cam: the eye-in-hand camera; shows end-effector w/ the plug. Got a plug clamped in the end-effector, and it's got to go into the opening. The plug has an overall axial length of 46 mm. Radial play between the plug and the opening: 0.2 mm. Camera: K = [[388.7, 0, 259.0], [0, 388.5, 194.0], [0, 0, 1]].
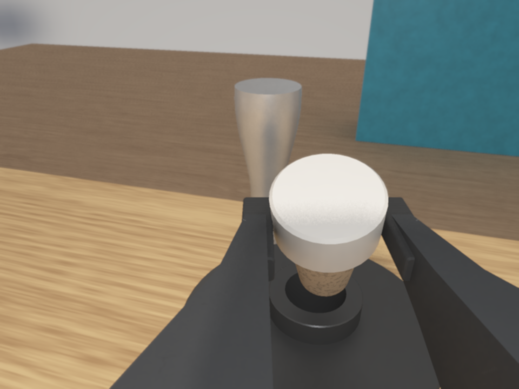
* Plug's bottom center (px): (323, 273)
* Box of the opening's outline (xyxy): [285, 270, 346, 313]
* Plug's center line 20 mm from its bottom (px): (325, 243)
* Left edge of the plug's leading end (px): (299, 270)
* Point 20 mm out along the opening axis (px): (319, 249)
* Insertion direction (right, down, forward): [0.00, 0.87, 0.49]
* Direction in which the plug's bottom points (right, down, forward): [0.10, 0.64, 0.76]
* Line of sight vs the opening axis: 47°
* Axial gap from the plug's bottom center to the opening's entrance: 12 mm
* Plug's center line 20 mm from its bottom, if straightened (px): (328, 228)
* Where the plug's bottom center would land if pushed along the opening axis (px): (321, 296)

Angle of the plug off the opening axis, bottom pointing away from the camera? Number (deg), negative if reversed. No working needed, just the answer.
21

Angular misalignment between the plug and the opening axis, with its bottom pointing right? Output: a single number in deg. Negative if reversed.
2

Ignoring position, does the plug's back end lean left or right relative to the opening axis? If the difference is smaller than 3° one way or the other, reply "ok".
ok

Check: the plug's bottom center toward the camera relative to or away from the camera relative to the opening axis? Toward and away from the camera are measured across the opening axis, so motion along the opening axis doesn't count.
Toward

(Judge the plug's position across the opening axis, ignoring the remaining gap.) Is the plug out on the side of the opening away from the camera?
No
